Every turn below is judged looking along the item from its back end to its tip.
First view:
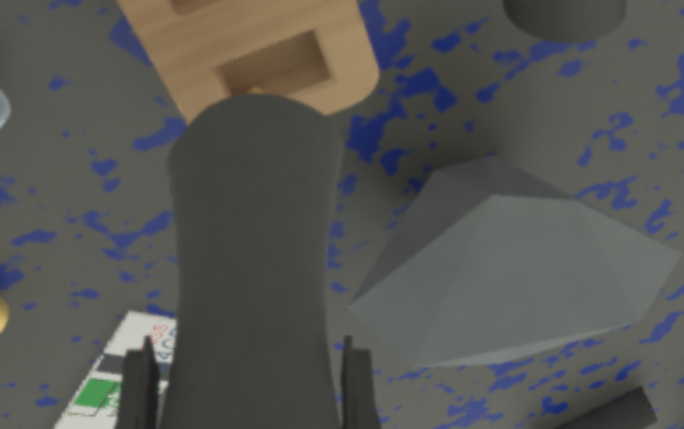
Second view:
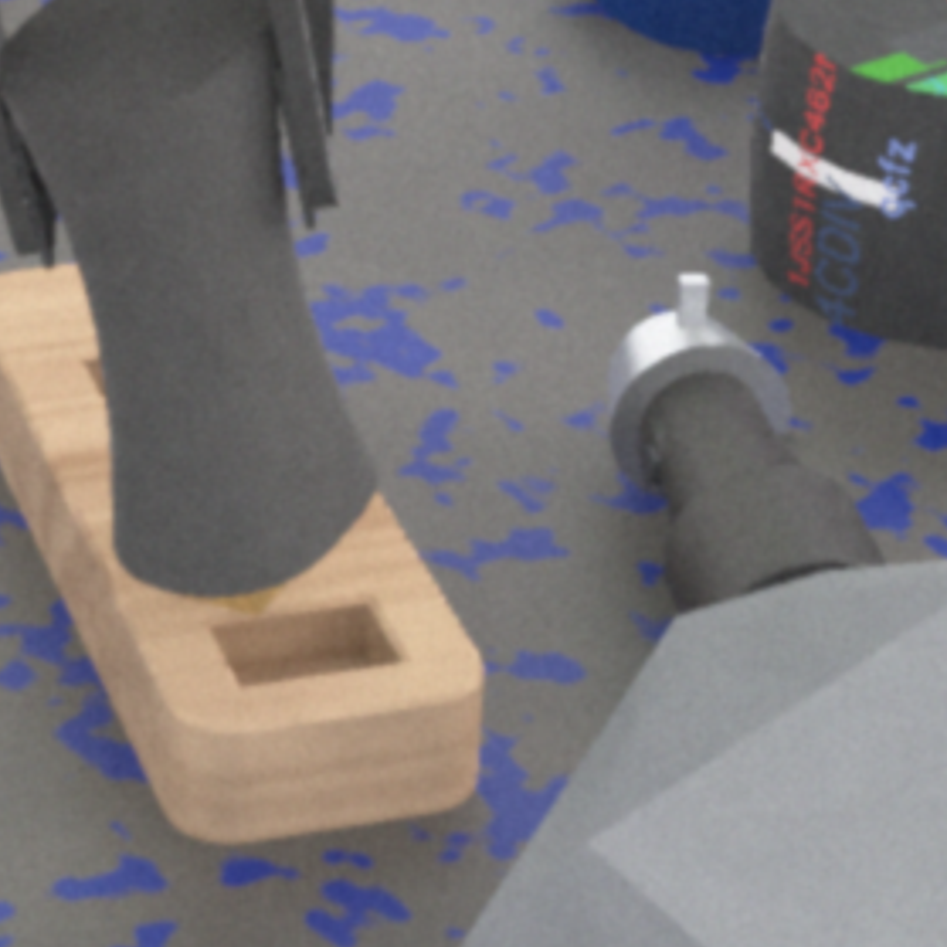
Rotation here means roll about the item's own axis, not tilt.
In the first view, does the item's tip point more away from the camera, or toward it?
away
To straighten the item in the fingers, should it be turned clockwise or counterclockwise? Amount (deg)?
32 deg counterclockwise
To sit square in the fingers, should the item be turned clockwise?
no
